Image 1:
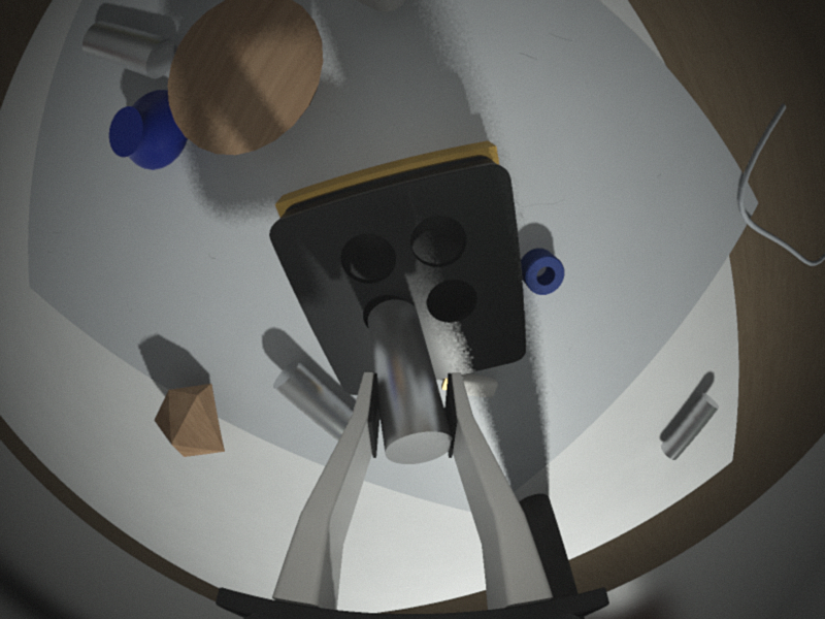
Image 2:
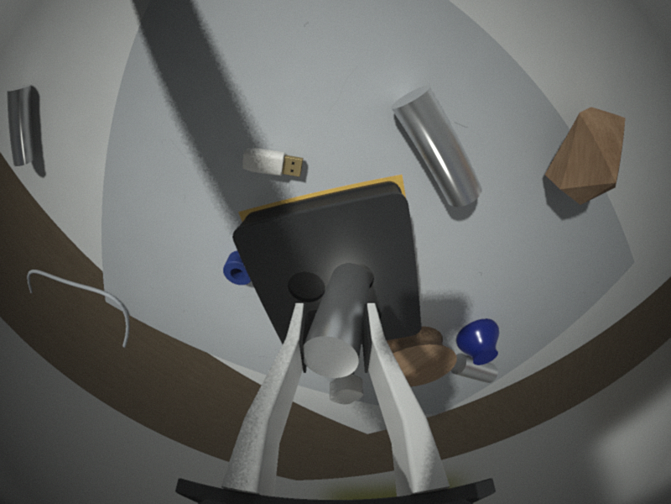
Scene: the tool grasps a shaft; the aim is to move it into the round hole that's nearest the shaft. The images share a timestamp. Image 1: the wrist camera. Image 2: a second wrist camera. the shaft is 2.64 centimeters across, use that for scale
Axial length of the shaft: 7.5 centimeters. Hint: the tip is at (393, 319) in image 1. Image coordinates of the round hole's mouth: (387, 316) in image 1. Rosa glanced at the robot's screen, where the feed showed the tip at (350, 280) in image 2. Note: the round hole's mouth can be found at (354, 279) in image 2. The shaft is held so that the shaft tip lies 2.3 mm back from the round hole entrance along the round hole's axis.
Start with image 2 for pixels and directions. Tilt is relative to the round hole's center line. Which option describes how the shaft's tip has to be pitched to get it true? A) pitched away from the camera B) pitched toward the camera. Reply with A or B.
B
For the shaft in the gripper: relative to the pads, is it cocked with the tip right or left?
Right
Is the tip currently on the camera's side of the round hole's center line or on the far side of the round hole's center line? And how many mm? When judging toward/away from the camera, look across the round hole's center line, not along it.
Camera's side, 1 mm
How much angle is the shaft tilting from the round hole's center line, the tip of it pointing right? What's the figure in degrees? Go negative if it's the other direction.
7
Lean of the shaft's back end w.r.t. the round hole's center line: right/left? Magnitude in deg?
Left, 7°
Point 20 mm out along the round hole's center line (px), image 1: (387, 340)
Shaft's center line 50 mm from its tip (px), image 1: (408, 397)
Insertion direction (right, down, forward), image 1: [-0.05, -0.56, 0.83]
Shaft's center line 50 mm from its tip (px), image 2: (338, 325)
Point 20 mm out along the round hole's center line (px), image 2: (354, 297)
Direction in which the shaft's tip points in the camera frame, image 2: [0.17, -0.38, 0.91]
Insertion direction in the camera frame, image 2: [0.05, -0.49, 0.87]
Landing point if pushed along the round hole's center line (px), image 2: (350, 278)
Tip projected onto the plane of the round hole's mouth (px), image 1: (393, 317)
